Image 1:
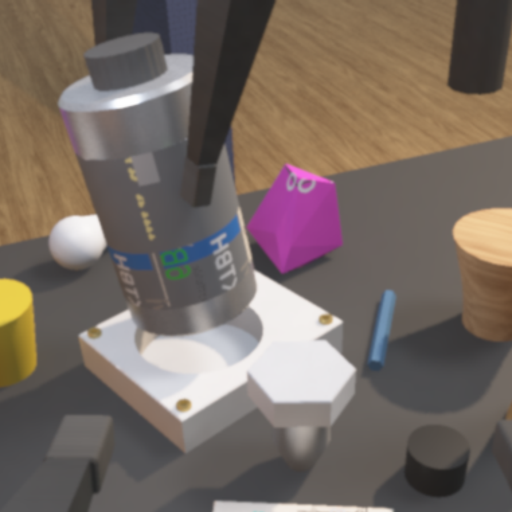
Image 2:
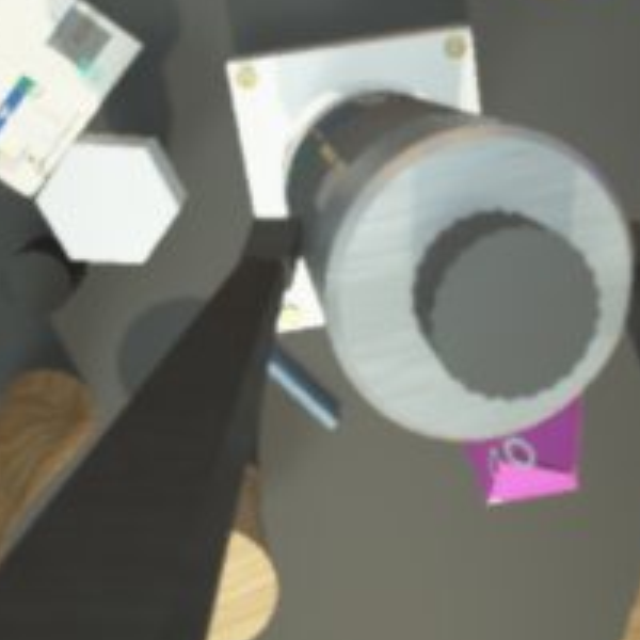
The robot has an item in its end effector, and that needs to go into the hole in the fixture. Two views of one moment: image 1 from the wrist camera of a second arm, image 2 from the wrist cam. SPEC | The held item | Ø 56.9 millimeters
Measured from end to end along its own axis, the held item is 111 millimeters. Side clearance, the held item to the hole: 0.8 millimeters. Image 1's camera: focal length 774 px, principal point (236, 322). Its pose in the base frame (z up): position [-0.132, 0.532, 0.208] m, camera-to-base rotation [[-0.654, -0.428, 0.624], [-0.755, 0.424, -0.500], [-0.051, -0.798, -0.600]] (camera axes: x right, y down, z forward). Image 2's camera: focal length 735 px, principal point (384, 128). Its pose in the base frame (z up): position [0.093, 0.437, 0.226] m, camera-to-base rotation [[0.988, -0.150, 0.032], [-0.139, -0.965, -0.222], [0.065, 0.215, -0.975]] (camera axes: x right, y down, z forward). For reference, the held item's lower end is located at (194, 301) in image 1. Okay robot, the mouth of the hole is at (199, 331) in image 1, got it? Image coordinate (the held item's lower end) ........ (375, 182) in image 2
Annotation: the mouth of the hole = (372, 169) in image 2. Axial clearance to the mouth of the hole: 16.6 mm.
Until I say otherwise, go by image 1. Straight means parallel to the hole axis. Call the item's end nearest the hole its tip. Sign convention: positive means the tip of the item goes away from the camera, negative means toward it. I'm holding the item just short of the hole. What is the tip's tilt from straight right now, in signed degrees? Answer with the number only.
-5.2
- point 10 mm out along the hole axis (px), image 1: (197, 313)
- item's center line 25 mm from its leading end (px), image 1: (180, 252)
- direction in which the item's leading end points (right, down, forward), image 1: [0.21, 0.82, 0.53]
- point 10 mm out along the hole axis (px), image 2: (374, 177)
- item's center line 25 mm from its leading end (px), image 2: (393, 199)
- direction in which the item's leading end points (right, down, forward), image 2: [-0.21, -0.12, 0.97]
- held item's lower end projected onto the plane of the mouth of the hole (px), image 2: (372, 167)
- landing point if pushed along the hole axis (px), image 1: (198, 331)
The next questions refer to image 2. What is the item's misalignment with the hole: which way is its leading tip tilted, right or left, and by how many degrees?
Left, 9.4 degrees
